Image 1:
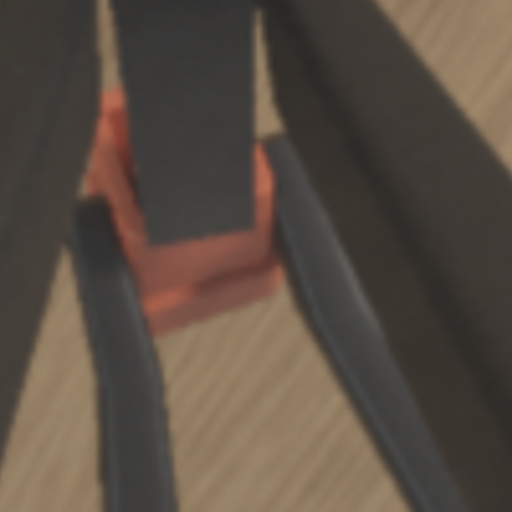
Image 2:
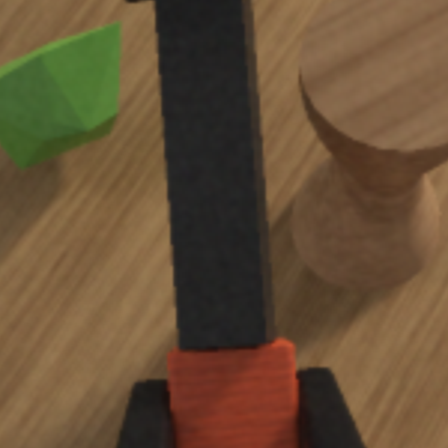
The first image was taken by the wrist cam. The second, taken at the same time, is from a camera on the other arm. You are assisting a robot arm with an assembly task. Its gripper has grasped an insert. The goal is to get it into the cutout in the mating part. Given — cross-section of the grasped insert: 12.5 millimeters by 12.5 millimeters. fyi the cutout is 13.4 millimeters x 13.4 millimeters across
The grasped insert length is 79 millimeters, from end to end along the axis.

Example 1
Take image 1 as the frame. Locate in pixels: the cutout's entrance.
(174, 142)
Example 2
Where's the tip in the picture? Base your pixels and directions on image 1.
(191, 188)
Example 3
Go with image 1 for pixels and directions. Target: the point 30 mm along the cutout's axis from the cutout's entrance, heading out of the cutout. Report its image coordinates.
(163, 28)
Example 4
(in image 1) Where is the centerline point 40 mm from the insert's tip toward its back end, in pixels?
(178, 33)
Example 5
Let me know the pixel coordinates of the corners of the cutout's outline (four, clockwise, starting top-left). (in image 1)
(103, 110), (208, 75), (247, 175), (139, 212)
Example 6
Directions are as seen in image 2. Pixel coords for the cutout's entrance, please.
(230, 345)
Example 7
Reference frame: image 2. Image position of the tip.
(229, 345)
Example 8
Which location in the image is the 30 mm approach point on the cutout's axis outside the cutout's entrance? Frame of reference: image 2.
(215, 148)
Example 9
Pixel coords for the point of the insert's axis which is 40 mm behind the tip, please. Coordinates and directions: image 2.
(210, 72)
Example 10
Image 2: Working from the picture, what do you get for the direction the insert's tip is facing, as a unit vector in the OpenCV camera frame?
[0.07, 1.00, -0.01]
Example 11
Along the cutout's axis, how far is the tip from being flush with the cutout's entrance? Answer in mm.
0.2 mm
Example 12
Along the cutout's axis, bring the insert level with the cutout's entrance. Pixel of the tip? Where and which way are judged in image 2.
(229, 346)
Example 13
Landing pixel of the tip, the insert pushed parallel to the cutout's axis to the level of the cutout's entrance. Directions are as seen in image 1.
(191, 189)
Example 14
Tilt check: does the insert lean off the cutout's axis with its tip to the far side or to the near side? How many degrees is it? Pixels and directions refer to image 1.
0°
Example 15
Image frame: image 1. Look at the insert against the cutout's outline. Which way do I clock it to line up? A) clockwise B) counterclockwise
B
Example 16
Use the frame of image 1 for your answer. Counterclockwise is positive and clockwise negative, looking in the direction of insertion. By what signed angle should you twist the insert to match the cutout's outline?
+9°
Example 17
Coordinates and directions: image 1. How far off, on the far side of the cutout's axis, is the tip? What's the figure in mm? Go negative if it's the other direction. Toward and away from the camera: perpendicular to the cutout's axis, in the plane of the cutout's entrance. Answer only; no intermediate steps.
-5.9
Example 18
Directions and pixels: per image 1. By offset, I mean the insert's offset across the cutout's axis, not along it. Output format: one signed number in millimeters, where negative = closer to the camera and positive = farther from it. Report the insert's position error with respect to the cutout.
-5.9
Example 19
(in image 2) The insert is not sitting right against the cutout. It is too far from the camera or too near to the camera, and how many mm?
Too near to the camera, by 6.1 mm.
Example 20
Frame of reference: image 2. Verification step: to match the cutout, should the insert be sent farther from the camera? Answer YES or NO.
YES
